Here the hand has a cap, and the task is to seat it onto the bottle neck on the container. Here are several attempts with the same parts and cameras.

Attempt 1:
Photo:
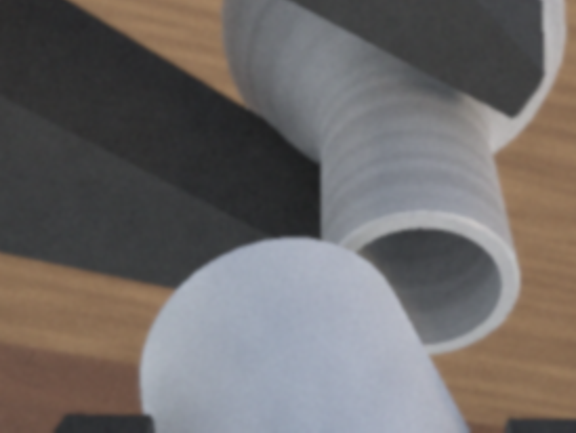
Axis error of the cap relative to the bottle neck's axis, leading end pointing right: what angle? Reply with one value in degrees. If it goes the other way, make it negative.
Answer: -15
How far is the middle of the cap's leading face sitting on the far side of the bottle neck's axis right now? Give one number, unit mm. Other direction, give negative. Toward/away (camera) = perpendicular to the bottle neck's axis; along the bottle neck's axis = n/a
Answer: 2.3
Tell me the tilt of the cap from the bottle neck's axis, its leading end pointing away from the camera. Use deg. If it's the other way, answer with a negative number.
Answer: 13

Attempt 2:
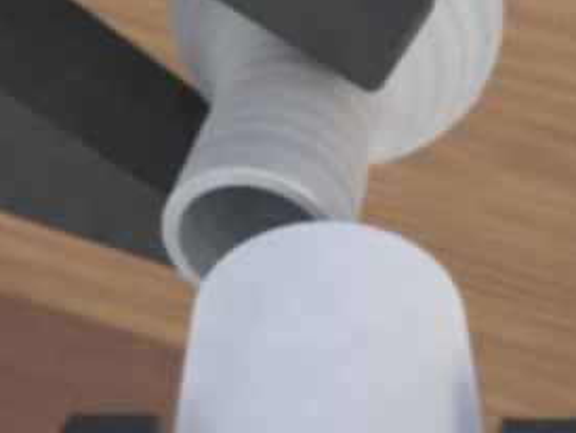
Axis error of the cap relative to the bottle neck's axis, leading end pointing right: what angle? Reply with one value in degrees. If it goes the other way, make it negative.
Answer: -10
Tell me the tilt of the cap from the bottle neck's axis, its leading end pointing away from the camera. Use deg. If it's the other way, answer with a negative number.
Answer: 3

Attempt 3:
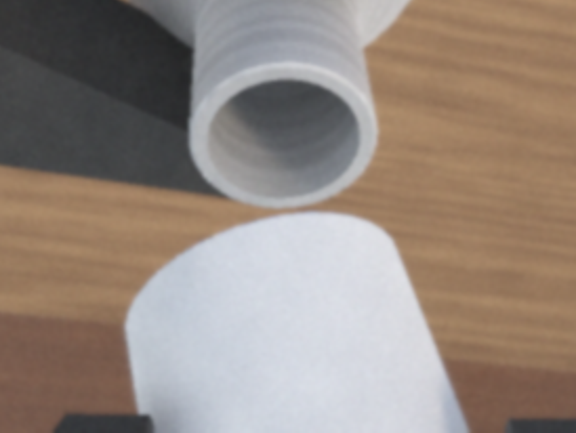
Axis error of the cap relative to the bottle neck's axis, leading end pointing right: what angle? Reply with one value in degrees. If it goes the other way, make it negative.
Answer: -12
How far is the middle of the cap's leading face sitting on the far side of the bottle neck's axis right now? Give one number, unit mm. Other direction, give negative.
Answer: 3.9
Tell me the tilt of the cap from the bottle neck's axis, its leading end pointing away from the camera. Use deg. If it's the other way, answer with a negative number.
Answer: -12

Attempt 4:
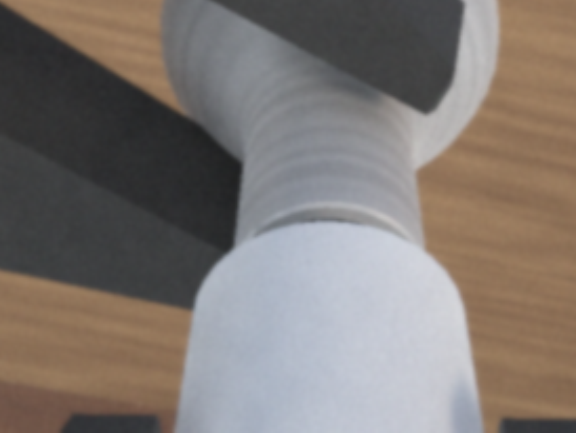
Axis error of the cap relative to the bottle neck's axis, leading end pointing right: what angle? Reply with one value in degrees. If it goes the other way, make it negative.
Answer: 0
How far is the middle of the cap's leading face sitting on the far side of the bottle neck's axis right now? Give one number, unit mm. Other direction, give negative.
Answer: 0.0
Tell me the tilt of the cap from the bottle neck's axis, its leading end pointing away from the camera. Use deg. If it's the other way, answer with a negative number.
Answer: 0

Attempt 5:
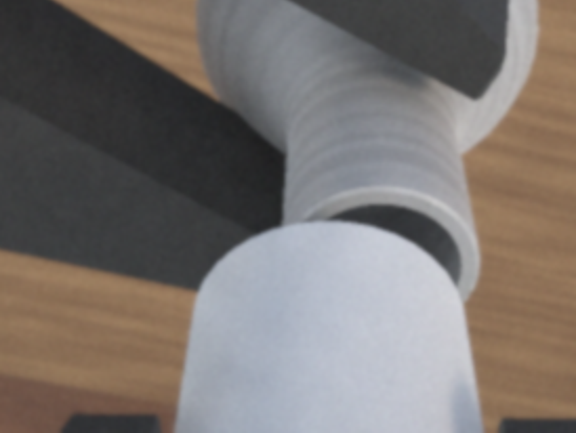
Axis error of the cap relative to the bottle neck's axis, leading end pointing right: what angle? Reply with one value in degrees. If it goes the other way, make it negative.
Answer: 0
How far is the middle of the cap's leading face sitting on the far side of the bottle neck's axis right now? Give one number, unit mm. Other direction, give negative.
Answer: 1.7
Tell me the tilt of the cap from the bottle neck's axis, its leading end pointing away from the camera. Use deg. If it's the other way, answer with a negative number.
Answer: 0

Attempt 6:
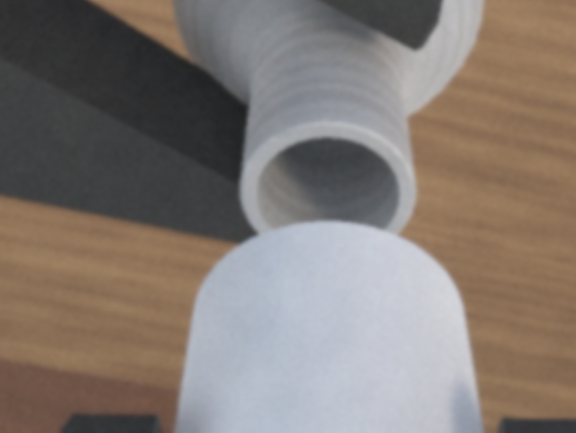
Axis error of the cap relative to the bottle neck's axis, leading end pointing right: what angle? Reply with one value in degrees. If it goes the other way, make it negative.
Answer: 0
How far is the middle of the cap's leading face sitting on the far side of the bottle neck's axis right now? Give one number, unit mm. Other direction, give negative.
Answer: 0.0
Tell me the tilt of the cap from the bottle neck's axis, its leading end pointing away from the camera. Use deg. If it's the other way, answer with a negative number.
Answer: 0

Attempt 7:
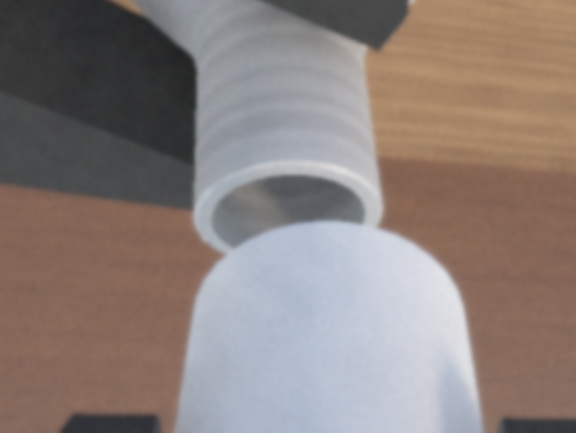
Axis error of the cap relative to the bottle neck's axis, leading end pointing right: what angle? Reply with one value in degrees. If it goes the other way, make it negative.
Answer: 4
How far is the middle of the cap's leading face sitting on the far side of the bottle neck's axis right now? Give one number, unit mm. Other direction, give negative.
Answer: -0.5
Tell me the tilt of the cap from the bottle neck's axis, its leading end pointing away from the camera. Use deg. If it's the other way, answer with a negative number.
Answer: 18

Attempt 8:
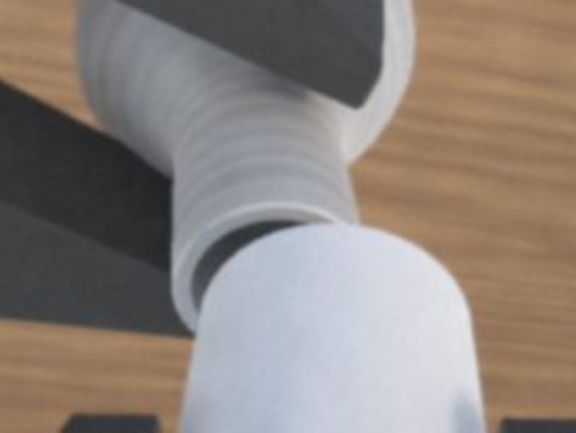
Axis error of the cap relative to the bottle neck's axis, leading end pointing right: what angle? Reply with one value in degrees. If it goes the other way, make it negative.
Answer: 9
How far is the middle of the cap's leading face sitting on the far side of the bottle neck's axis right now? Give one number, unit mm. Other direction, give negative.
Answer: 1.7
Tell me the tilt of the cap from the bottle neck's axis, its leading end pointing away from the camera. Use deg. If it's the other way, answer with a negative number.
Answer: 2
